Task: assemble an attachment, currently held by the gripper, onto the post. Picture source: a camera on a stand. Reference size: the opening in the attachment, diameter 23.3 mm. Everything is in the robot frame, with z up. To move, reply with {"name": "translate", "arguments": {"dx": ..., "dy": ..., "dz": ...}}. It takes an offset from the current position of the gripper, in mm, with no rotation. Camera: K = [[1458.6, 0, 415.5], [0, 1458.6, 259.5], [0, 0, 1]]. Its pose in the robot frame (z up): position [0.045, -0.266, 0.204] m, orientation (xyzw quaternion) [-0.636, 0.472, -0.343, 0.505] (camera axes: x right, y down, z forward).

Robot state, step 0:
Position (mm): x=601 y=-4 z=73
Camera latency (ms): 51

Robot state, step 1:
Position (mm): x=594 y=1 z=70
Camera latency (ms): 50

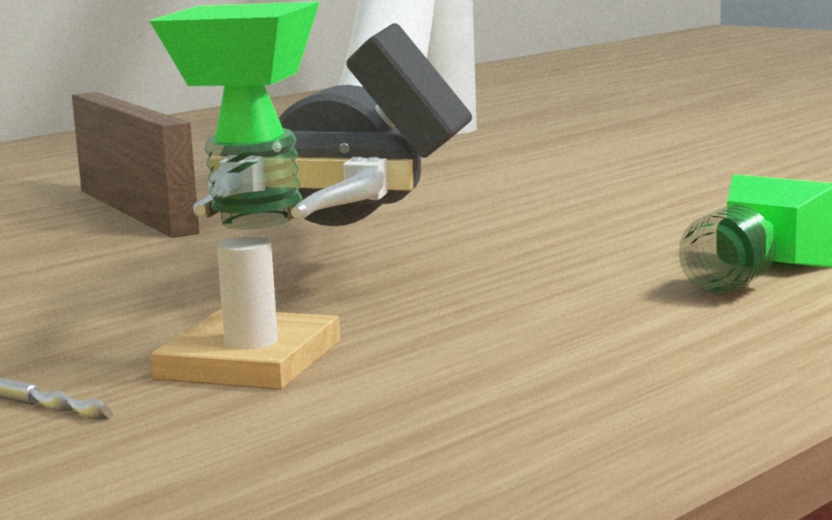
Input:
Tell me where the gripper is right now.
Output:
x=594 y=1 z=70
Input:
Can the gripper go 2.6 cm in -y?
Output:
{"name": "translate", "arguments": {"dx": 0, "dy": -26, "dz": 0}}
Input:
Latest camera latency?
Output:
50 ms
